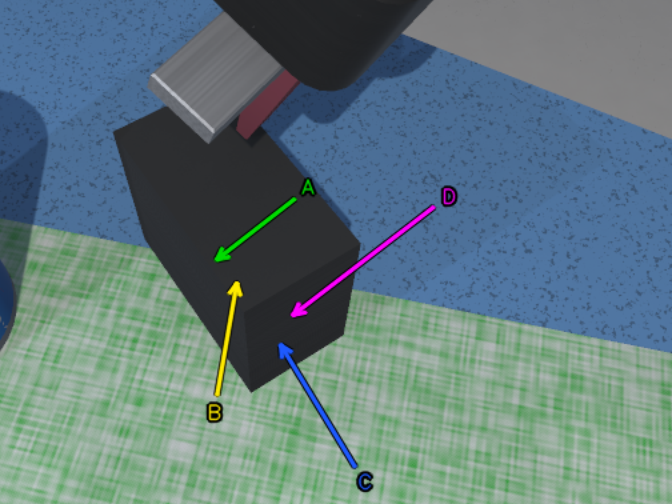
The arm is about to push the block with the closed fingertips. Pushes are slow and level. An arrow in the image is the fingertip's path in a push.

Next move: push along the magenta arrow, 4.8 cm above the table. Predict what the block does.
It slides, and turns clockwise by about 30° (seen from above).

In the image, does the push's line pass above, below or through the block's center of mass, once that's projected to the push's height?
Below it

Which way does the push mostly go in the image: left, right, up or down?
left

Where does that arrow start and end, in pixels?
From (433, 207) to (293, 314)
